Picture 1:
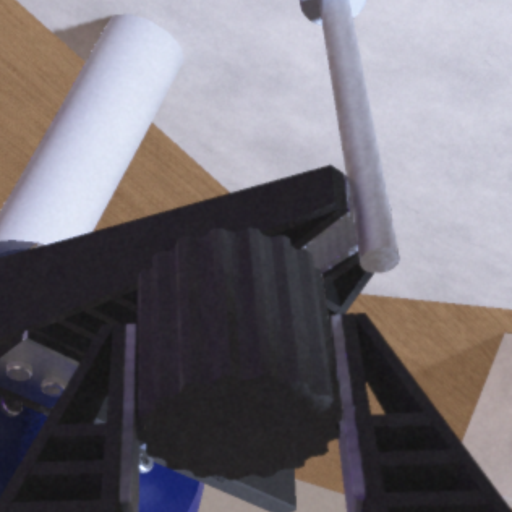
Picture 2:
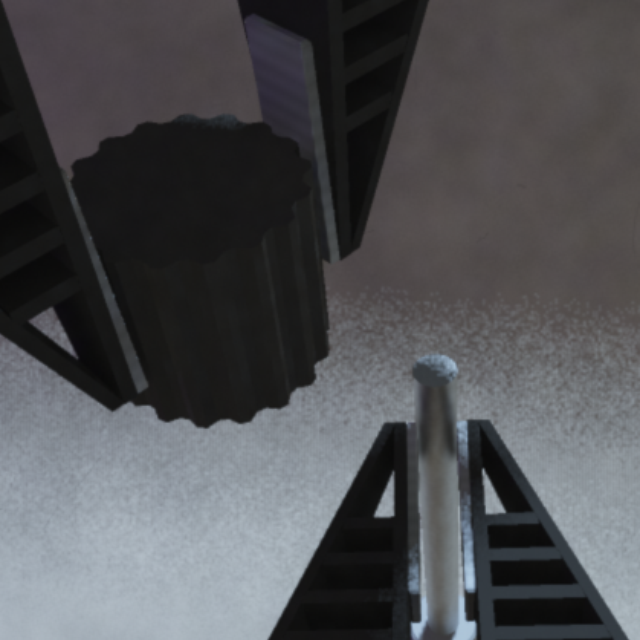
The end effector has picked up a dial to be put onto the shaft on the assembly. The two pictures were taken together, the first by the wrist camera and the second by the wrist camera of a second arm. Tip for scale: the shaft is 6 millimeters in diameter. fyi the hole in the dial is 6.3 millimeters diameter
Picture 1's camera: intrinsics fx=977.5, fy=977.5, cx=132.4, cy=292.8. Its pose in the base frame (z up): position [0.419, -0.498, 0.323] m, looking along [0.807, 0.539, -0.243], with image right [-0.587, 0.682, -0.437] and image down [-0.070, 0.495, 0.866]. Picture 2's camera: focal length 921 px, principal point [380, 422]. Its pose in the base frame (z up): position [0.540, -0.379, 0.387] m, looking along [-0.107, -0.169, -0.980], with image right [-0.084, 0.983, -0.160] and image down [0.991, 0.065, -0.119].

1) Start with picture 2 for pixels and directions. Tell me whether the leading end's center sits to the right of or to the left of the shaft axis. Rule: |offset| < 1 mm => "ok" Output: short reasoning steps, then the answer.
Leading end at [222, 344], shaft at [434, 370]
Gap along the axis ≈ 14.3 mm
Pushed straight on, it lands at [244, 422]
Its miss has a component of 196.1 px to the left
Scale that way ≈ 7.57 px/mm
Offset = 196.1 / 7.57 = 25.9 mm
=> Left
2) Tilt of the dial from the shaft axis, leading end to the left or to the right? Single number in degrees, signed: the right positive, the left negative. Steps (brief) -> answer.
Leading end at [222, 344]
20 mm back along its center line: [189, 205]
If it were straight, that would be at [183, 205]
The difference has a component of 6.4 px to the right
At about 9.88 px/mm, that's 6.4 / 9.88 = 0.6 mm
Its tail end leans asin(0.6 / 20) = 2° that way, so its leading end points to the left
=> -2
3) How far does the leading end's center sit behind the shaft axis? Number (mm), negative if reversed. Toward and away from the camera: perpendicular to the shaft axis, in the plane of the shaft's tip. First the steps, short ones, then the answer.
Picture 2: leading end at [222, 344], shaft at [434, 370]
Picture 1: leading end at [229, 289], shaft at [380, 260]
Let g be the gap along the axis, d the offset away from picture 2's camera, and s the offset to the right in picture 2
s ≈ -25.9 mm
In picture 2 it looks 4.0 mm out along the axis: 0.69 g + 0.72 d + 0.11 s = 4.0
In picture 1 it looks 0.4 mm out along the axis: 0.76 g - 0.44 d + 0.48 s = 0.4
Solving: g = 14.4 mm, d = -4.3 mm
=> -4.3
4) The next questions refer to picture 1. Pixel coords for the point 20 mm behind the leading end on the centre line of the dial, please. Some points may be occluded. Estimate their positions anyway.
[238, 413]
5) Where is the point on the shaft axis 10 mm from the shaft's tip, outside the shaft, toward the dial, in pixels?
[389, 311]
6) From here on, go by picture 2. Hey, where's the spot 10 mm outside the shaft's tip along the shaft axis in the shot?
[432, 315]
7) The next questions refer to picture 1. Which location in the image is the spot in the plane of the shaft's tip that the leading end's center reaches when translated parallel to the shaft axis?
[225, 215]
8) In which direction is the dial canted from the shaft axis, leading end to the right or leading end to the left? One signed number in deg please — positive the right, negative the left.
-1
